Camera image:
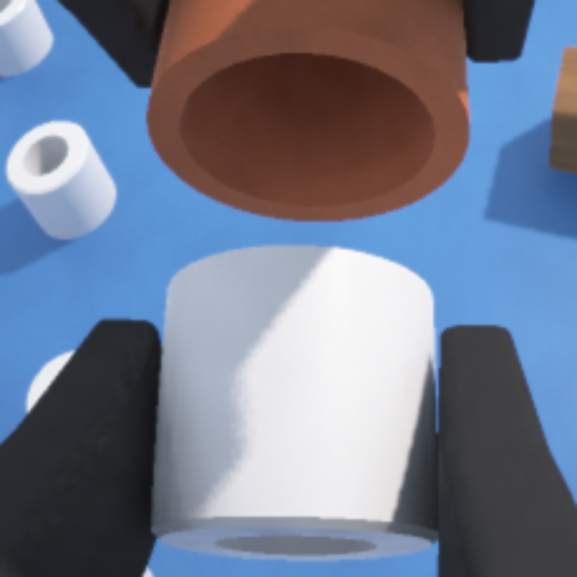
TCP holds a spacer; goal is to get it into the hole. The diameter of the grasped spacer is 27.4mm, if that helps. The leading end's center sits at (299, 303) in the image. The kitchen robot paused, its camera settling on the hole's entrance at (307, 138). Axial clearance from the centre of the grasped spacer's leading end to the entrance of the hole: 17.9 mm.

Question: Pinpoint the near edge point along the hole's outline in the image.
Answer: (313, 53)
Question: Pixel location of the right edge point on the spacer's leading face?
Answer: (430, 307)
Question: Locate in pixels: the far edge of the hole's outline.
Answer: (302, 206)
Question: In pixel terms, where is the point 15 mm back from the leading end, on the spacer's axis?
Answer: (296, 445)
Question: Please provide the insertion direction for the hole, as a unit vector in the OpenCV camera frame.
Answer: [-0.02, -0.86, 0.52]
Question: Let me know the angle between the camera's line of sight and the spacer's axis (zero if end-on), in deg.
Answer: 67.8
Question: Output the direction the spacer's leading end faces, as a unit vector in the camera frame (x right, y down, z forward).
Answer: [-0.03, -0.89, 0.46]
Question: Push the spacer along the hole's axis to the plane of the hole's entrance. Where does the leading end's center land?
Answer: (308, 160)
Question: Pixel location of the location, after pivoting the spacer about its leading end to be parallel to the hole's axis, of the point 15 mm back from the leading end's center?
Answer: (293, 442)
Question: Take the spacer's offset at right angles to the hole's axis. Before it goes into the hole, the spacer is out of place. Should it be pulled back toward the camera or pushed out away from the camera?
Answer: Pulled back
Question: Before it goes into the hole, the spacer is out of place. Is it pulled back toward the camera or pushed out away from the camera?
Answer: Pushed out
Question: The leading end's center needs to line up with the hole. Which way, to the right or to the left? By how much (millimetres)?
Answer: 0.4 mm left
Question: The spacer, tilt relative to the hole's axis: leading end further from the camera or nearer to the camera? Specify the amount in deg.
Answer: 3.5 degrees nearer
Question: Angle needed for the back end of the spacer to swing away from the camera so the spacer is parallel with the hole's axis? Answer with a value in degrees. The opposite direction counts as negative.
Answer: -3.5
